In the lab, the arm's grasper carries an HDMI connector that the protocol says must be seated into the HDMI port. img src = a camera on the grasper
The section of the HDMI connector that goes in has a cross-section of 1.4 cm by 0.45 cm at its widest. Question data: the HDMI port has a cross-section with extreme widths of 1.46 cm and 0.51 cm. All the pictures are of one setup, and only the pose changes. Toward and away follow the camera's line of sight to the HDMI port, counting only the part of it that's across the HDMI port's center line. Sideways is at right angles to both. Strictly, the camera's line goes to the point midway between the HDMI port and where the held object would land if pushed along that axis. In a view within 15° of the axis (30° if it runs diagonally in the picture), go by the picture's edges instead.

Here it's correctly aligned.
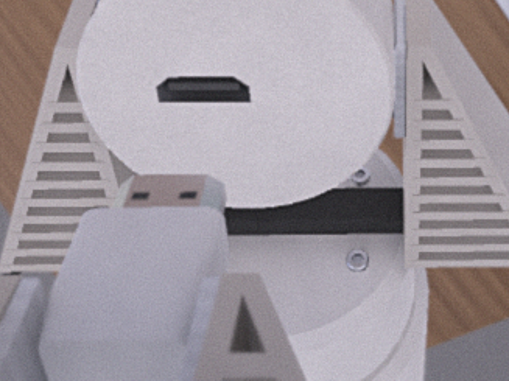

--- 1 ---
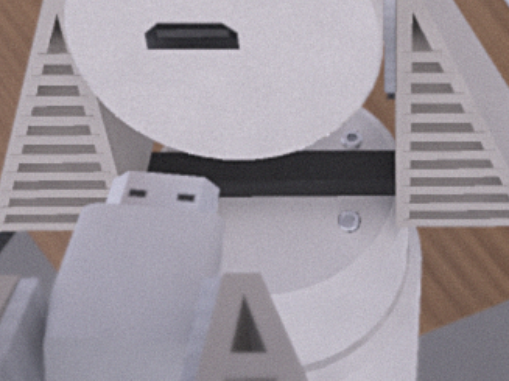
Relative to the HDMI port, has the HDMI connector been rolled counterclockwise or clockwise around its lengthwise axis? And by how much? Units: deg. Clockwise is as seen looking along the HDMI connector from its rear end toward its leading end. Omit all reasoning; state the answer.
10 degrees clockwise
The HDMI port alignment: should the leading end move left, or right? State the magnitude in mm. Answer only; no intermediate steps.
3 mm left
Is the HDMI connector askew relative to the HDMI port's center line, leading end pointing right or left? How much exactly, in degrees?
2 degrees left
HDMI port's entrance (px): [191, 36]
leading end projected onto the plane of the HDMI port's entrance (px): [202, 72]

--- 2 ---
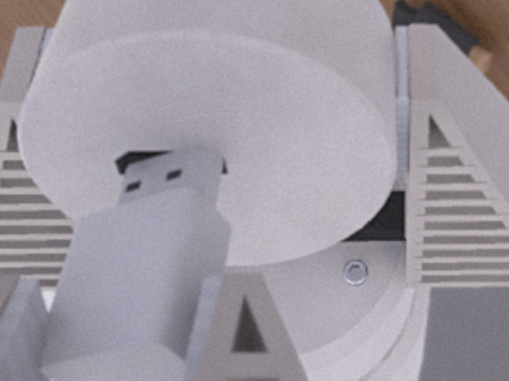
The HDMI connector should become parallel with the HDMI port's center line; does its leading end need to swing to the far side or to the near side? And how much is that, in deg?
1 degree to the far side
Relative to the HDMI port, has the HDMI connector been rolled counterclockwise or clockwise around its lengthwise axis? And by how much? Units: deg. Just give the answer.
24 degrees counterclockwise
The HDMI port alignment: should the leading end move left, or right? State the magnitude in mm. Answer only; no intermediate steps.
0 mm
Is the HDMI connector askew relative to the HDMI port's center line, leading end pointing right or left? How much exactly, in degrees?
0 degrees
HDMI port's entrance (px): [170, 162]
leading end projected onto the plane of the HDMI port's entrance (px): [170, 162]

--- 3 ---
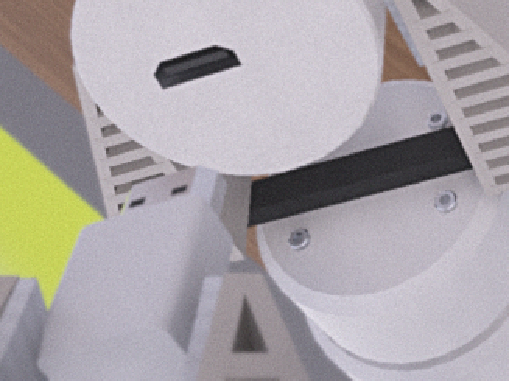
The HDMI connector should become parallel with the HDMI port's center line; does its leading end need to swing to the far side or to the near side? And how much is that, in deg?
1 degree to the near side
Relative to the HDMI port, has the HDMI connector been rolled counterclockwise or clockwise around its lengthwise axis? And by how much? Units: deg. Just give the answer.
0 degrees
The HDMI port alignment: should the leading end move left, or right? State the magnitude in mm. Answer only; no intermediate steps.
3 mm left
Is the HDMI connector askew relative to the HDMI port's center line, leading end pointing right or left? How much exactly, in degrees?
2 degrees left
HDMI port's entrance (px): [194, 65]
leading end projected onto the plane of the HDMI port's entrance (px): [214, 70]

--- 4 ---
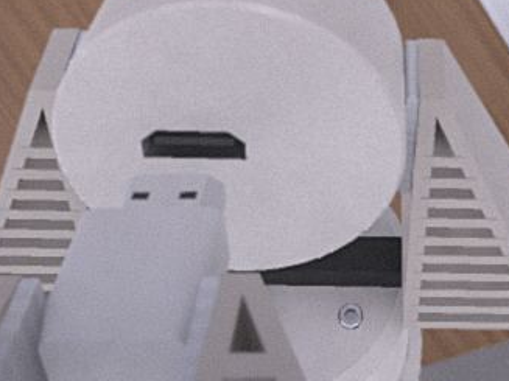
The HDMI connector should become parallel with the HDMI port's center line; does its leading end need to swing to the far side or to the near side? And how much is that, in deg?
0 degrees
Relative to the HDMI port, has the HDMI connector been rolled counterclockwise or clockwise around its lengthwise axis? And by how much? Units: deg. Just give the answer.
2 degrees counterclockwise
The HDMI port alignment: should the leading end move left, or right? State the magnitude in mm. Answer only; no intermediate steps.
1 mm right
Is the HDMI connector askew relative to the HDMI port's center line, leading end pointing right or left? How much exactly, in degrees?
0 degrees
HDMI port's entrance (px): [193, 144]
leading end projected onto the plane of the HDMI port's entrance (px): [183, 153]

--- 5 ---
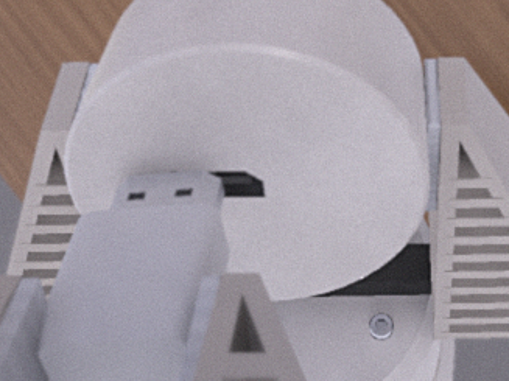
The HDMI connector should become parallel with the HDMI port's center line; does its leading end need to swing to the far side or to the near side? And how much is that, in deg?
3 degrees to the near side
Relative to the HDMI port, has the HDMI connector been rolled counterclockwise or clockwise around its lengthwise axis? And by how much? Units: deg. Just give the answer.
4 degrees counterclockwise
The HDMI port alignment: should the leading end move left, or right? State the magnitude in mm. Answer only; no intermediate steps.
5 mm right
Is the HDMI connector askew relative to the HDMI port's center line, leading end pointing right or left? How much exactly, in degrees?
0 degrees
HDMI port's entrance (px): [210, 184]
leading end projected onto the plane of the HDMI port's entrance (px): [171, 179]

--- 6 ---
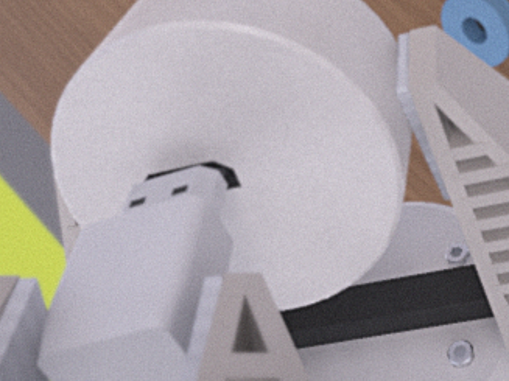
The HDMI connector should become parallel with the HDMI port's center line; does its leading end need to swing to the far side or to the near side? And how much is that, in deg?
2 degrees to the far side
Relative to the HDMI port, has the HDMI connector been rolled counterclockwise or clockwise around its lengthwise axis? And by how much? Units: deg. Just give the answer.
2 degrees counterclockwise
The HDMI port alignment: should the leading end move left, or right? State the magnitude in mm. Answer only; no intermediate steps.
1 mm right
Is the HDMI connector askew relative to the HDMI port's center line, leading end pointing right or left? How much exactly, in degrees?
8 degrees left
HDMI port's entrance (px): [187, 182]
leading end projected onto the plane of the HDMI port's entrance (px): [181, 170]

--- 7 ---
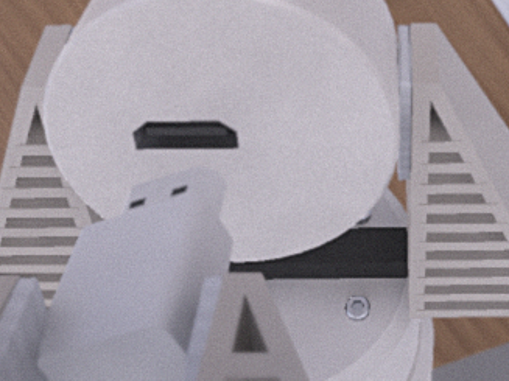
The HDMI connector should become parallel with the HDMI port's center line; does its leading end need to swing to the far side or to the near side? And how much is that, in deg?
0 degrees
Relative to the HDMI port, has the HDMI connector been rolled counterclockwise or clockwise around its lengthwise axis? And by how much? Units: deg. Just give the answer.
21 degrees counterclockwise
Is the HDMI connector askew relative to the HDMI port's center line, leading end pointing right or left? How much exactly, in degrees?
0 degrees
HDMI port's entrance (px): [185, 135]
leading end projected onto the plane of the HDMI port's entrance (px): [183, 153]
